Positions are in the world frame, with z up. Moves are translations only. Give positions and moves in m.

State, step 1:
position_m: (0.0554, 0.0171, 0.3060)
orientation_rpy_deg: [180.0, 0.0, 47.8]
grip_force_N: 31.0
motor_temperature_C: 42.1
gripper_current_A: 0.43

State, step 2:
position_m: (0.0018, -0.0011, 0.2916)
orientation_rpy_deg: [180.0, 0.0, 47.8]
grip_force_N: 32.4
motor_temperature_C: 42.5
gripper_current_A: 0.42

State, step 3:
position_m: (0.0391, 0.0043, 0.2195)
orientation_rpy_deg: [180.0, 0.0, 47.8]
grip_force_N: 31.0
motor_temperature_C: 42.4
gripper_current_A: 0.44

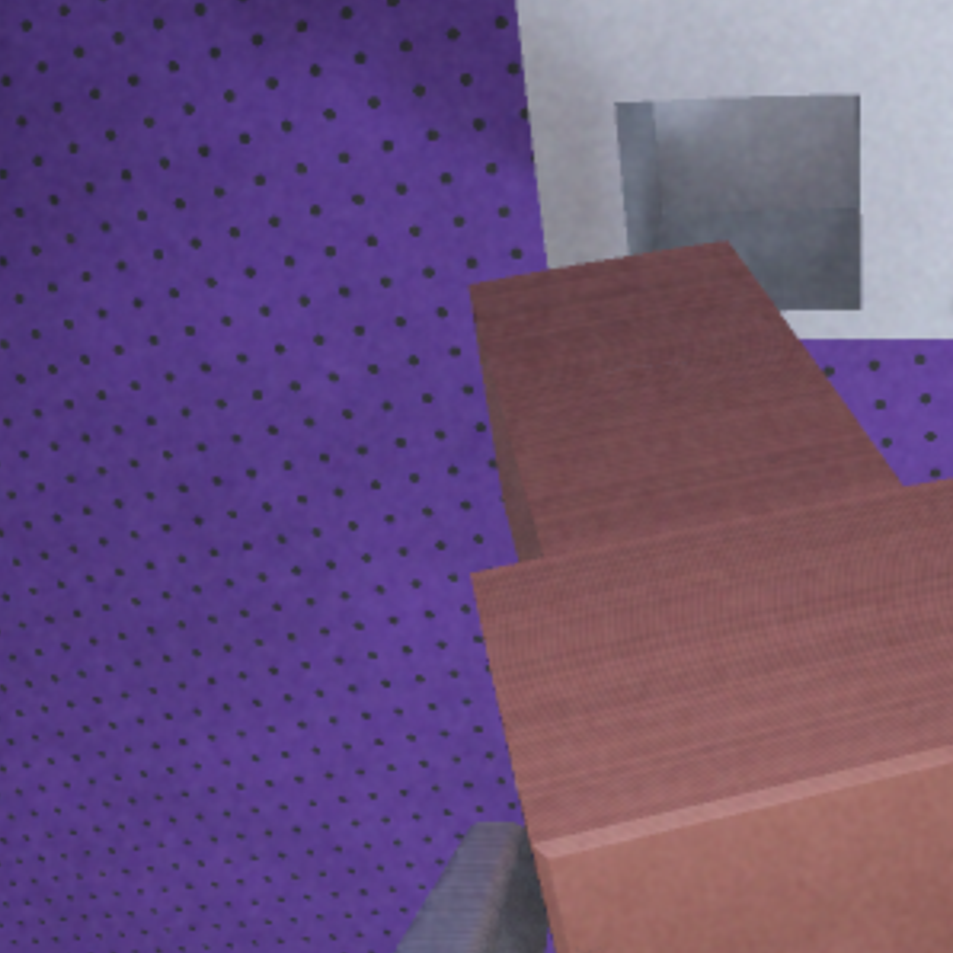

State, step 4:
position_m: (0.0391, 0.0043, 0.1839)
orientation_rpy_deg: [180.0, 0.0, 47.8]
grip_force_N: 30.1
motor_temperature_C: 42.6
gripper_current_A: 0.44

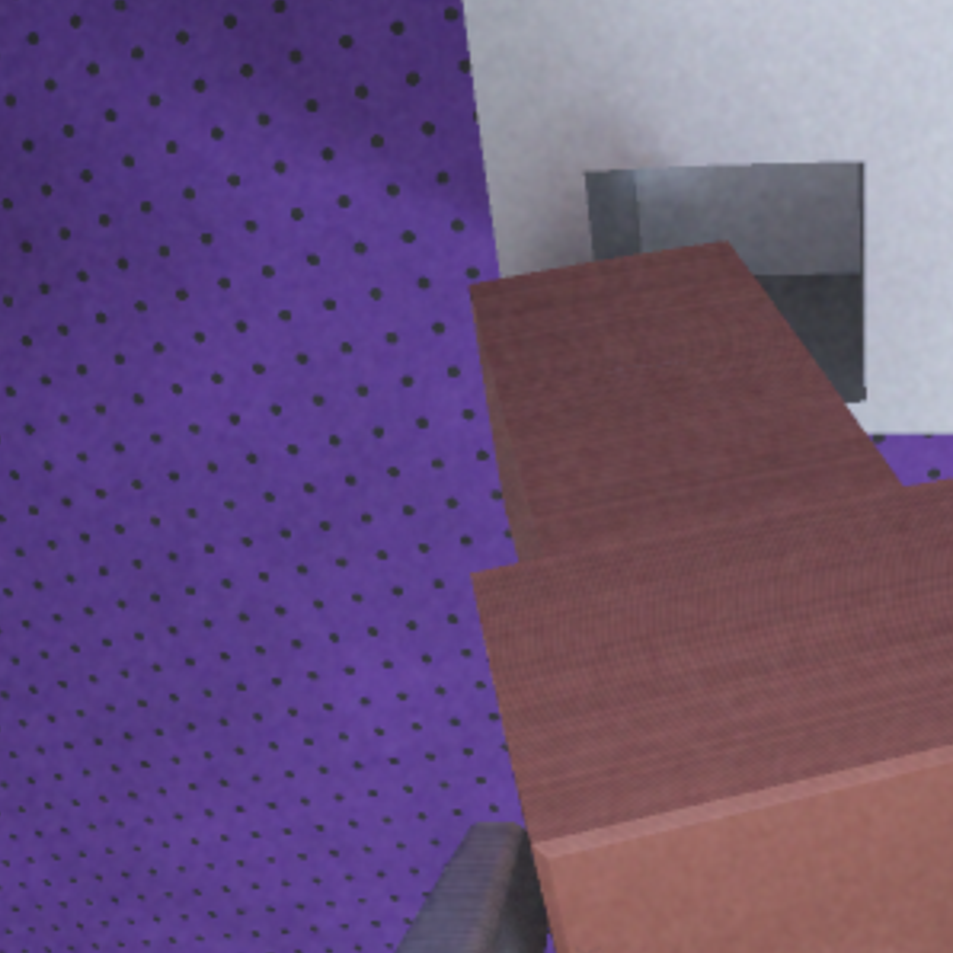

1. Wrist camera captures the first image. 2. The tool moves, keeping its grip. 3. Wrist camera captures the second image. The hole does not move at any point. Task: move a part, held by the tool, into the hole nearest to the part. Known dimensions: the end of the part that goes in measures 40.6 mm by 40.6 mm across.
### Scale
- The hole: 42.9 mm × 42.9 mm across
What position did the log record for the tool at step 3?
(0.0391, 0.0043, 0.2195)
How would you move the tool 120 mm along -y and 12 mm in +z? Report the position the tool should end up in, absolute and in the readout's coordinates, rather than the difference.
(0.0391, -0.1157, 0.1959)
